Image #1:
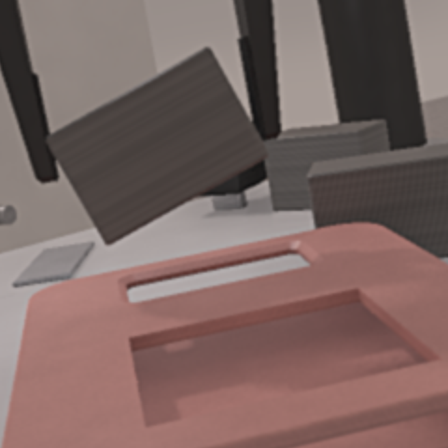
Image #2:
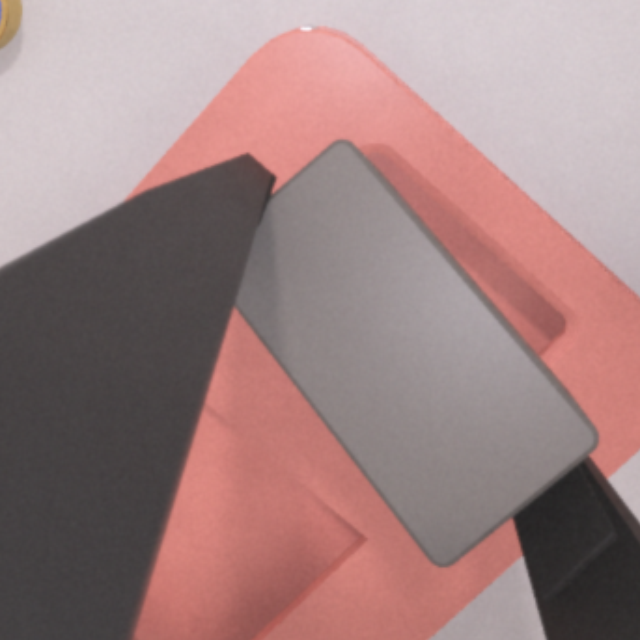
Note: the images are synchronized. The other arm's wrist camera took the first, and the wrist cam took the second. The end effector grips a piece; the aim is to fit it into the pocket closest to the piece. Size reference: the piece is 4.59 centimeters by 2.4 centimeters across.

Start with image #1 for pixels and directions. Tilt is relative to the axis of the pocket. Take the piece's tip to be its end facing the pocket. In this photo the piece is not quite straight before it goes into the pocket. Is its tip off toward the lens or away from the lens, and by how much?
Toward the lens, 7°

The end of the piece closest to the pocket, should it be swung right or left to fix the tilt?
It should be swung left.

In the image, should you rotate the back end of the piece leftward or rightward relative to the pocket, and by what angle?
Rightward, 19°

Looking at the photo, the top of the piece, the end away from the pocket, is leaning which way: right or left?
left

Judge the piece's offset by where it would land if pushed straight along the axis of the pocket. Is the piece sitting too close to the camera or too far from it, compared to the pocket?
Too close

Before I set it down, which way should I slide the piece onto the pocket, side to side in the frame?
Right

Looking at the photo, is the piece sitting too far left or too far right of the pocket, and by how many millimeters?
Too far left, 4 mm

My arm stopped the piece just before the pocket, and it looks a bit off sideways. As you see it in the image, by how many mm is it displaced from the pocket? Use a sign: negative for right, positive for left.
+4 mm
